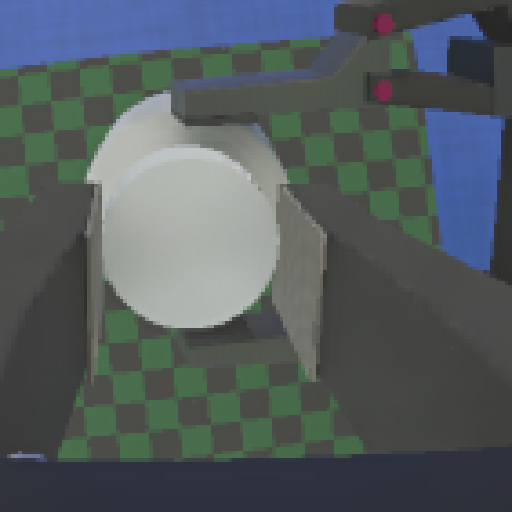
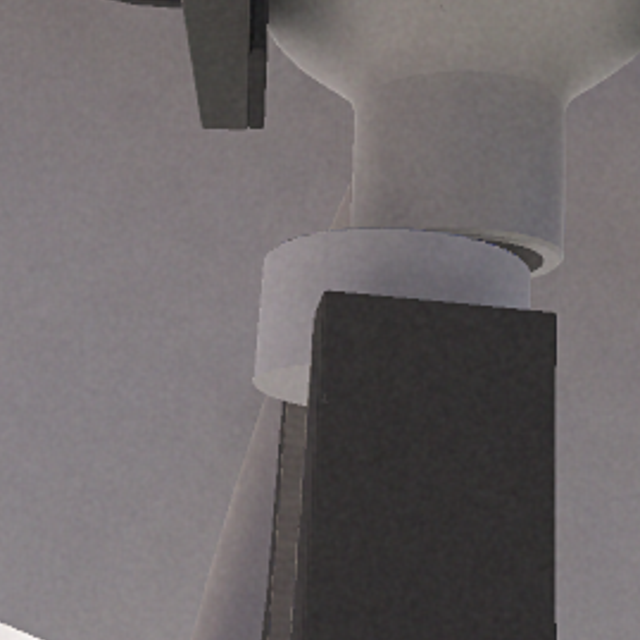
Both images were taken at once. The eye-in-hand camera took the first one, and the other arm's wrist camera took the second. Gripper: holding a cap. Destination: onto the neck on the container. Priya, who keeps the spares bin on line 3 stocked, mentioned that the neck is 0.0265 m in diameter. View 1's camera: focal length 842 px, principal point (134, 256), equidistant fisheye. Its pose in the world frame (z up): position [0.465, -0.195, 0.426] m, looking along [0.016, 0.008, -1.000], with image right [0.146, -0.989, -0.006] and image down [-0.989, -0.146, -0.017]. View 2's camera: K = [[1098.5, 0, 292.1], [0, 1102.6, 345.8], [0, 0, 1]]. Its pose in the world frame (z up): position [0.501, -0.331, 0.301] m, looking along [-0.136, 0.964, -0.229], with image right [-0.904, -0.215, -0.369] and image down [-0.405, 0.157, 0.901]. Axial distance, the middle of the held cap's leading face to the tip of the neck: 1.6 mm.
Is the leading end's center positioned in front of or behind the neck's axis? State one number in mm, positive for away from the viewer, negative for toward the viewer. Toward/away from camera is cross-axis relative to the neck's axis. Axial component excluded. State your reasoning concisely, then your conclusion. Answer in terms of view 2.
View 2: leading end at (395, 271), neck at (455, 261)
View 1: leading end at (185, 225), neck at (187, 257)
Let g be the gap along the axis, d the offset away from view 2's camera, and s the offset to the right in view 2
s ≈ -7.4 mm
In view 2 it looks 1.3 mm out along the axis: 0.97 g + 0.25 d + 0.01 s = 1.3
In view 1 it looks -0.2 mm across the axis (right is positive): -0.99 d + 0.15 s = -0.2
Solving: g = 1.7 mm, d = -0.9 mm
Answer: -0.9
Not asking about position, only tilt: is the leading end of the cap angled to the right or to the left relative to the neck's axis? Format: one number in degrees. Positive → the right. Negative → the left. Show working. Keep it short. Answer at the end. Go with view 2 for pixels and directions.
Leading end at (395, 271)
10 mm back along its center line: (391, 349)
If it were straight, that would be at (393, 350)
The difference has a component of 1.7 px to the left
At about 8.15 px/mm, that's 1.7 / 8.15 = 0.2 mm
Its back end leans asin(0.2 / 10) = 1° that way, so its leading end points to the right
Answer: 1
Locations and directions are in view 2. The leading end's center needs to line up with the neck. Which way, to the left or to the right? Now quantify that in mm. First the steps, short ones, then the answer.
Leading end at (395, 271), neck at (455, 261)
Gap along the axis ≈ 1.6 mm
Pushed straight on, it lands at (396, 258)
Its miss has a component of 59.2 px to the left
Scale that way ≈ 8.04 px/mm
Offset = 59.2 / 8.04 = 7.4 mm
Answer: 7.4 mm right
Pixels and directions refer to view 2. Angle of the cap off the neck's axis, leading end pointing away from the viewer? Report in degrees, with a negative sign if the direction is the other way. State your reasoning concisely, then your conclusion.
If it were straight, the cap would be seen about 76° from end-on
It's seen about 73° from end-on
Its back end leans 76 - 73 = 3° toward the viewer, so its leading end points away from the viewer
Answer: 3
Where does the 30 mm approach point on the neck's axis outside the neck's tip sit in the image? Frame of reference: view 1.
(188, 311)
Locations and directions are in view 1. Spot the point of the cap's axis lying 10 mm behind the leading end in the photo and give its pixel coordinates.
(188, 238)
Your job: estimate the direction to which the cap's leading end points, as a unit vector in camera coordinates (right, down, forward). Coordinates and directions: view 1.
[0.00, -0.28, 0.96]
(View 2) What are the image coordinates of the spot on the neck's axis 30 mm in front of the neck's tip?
(449, 504)
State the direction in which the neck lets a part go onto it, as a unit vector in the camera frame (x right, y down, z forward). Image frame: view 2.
[0.05, -0.98, 0.17]
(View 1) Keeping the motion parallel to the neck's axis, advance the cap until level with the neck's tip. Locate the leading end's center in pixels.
(185, 223)
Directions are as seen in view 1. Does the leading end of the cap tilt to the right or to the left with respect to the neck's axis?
left
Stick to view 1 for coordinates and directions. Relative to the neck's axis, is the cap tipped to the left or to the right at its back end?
right
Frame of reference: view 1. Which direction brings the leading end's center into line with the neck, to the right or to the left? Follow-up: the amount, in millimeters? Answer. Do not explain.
0.2 mm right
